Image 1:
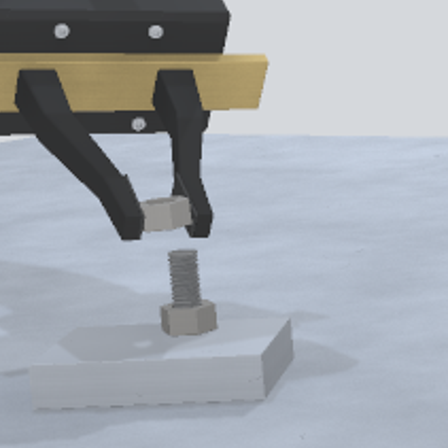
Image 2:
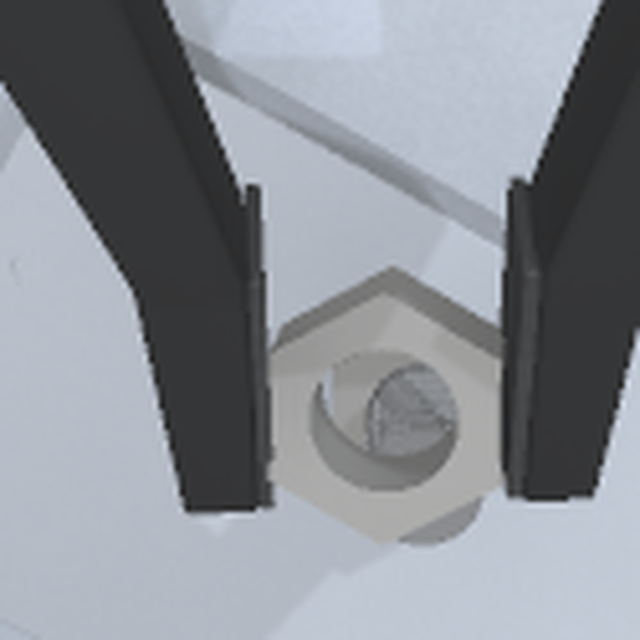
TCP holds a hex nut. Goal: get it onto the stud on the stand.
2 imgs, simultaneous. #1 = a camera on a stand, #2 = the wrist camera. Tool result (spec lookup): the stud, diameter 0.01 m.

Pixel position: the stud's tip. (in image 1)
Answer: (182, 251)
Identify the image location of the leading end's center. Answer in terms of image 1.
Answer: (164, 226)
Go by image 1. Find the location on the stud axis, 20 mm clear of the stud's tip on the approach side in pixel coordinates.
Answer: (176, 190)
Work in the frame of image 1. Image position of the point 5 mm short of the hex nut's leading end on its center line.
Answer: (162, 211)
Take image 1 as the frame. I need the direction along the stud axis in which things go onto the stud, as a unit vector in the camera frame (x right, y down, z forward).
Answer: [0.07, 0.98, 0.20]
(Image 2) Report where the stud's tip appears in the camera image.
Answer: (422, 488)
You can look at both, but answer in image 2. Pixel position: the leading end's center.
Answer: (393, 387)
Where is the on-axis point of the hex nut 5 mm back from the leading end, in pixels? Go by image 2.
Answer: (387, 407)
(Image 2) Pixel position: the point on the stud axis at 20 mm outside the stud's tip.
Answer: (415, 582)
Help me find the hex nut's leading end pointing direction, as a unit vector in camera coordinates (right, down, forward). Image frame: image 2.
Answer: [0.16, -0.46, 0.87]
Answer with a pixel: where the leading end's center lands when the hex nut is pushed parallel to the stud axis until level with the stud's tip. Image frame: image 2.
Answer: (396, 360)
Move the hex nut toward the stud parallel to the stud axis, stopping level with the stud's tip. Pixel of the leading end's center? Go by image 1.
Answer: (166, 248)
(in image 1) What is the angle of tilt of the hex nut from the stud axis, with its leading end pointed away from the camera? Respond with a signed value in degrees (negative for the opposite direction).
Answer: 1
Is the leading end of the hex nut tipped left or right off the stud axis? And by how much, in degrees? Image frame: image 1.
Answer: 2° right
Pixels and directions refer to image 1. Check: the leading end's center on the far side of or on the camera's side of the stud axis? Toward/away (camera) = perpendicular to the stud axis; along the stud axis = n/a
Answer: Far side
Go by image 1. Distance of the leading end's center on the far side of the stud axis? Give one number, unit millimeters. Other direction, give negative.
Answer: 9
